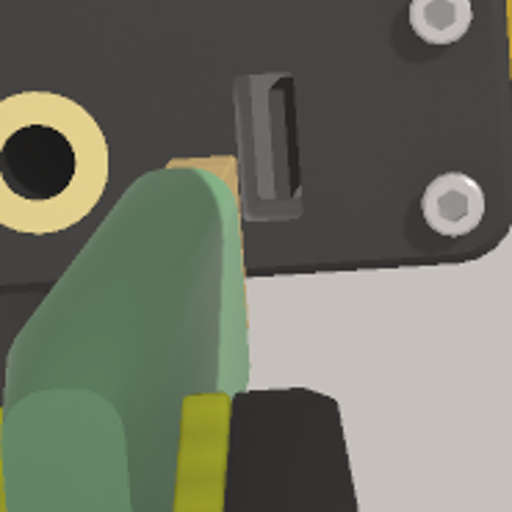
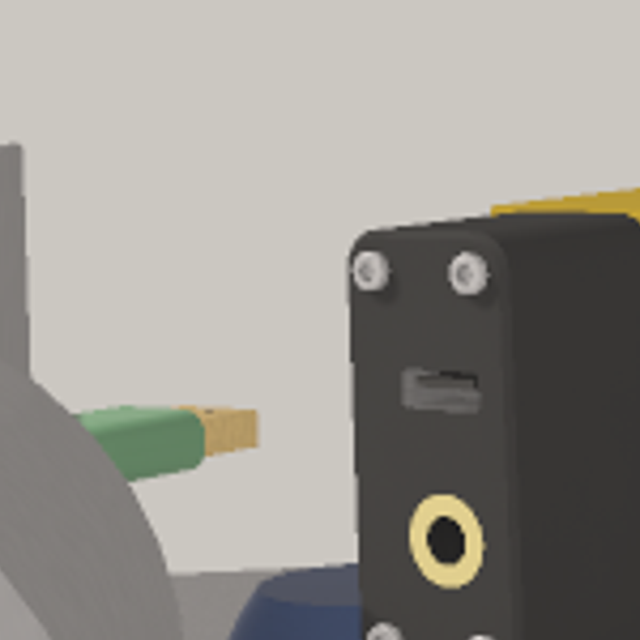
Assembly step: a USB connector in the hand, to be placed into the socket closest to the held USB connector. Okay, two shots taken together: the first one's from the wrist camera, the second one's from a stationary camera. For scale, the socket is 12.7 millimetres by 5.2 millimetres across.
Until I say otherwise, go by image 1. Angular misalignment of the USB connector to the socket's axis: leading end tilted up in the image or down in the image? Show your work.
Leading end at (209, 245)
30 mm back along its center line: (142, 376)
If it were straight, that would be at (133, 348)
The difference has a component of 27.8 px down in the image
At about 18.66 px/mm, that's 27.8 / 18.66 = 1.5 mm
Its rear end leans asin(1.5 / 30) = 3° that way, so its leading end points up in the image
Final answer: up

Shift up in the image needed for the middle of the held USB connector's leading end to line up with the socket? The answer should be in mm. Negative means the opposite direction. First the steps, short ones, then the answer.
Leading end at (209, 245), socket at (267, 147)
Gap along the axis ≈ 44.4 mm
Pushed straight in, it lands at (277, 151)
Its miss has a component of 4.5 px down in the image
Scale that way ≈ 11.52 px/mm
Offset = 4.5 / 11.52 = 0.4 mm
Final answer: +0.4

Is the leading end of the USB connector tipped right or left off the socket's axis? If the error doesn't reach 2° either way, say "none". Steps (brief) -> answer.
Leading end at (209, 245)
30 mm back along its center line: (142, 376)
If it were straight, that would be at (133, 348)
The difference has a component of 8.2 px right
At about 18.83 px/mm, that's 8.2 / 18.83 = 0.4 mm
Its rear end leans asin(0.4 / 30) = 1° that way, so its leading end points left
Final answer: none

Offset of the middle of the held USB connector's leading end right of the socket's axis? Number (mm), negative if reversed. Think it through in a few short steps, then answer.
Leading end at (209, 245), socket at (267, 147)
Gap along the axis ≈ 44.4 mm
Pushed straight in, it lands at (277, 151)
Its miss has a component of 9.7 px right
Scale that way ≈ 11.59 px/mm
Offset = 9.7 / 11.59 = 0.8 mm
Final answer: +0.8
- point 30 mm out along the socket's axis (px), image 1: (223, 204)
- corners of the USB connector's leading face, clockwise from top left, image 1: (168, 159), (236, 154), (249, 331), (182, 336)
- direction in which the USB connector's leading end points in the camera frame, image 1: [-0.03, -0.08, 1.00]
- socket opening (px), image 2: (440, 390)
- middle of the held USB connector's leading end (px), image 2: (220, 425)
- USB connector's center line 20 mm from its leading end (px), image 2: (114, 445)
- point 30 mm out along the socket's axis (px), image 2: (294, 418)
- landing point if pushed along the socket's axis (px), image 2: (443, 384)

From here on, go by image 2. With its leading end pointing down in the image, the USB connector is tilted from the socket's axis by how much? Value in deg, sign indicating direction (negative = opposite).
0
